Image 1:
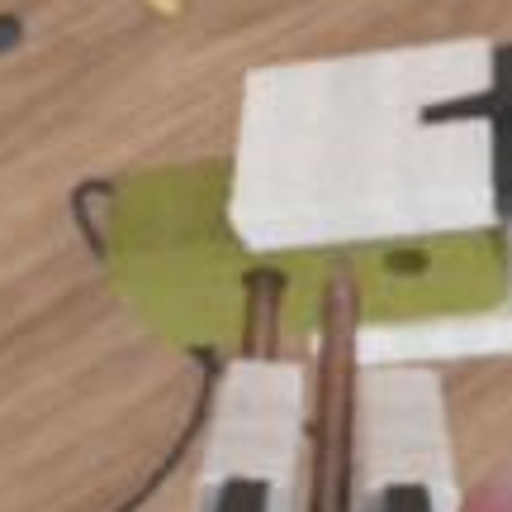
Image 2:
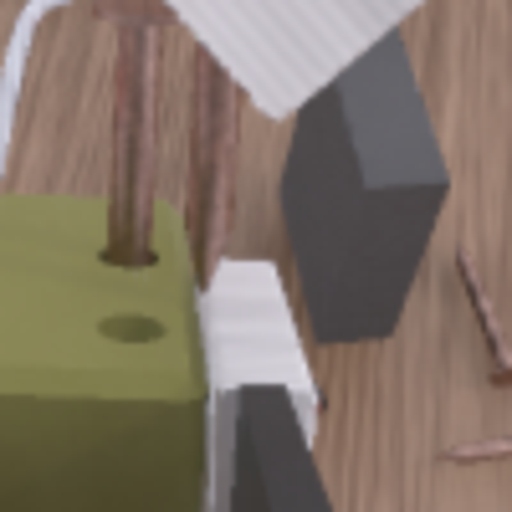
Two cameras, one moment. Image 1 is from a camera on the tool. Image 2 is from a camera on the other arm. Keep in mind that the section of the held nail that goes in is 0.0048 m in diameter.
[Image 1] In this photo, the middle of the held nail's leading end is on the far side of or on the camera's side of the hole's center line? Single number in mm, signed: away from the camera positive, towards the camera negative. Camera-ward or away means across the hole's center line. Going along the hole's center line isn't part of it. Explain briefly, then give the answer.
Image 1: tip at [343, 248], hole at [405, 262]
Image 2: tip at [203, 293], hole at [131, 328]
Let g be the gap along the axis, d the offset away from image 1's camera, and s the offset to the right in image 1
s ≈ -8.1 mm
In image 1 it looks -1.7 mm out along the axis: 0.85 g + 0.53 d + 0.01 s = -1.7
In image 2 it looks 6.9 mm across the axis (right is positive): -0.97 d - 0.24 s = 6.9
Solving: g = 1.3 mm, d = -5.1 mm
Final answer: -5.1
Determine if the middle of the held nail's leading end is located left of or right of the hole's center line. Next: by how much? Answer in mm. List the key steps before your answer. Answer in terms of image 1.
Tip at [343, 248], hole at [405, 262]
Gap along the axis ≈ 1.4 mm
Pushed straight in, it lands at [343, 239]
Its miss has a component of 62.6 px left
Scale that way ≈ 7.71 px/mm
Offset = 62.6 / 7.71 = 8.1 mm
Final answer: 8.1 mm left
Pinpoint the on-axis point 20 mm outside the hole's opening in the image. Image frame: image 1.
[403, 401]
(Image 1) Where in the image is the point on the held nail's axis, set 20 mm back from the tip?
[335, 390]
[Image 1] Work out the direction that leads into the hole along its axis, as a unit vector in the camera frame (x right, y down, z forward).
[0.02, -0.83, 0.55]
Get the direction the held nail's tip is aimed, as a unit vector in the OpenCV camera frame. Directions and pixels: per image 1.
[0.02, -0.83, 0.56]
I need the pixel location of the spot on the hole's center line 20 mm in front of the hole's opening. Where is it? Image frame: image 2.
[142, 124]
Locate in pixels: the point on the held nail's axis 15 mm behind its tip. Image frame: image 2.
[214, 146]
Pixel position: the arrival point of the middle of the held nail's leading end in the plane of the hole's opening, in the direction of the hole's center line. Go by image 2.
[202, 306]
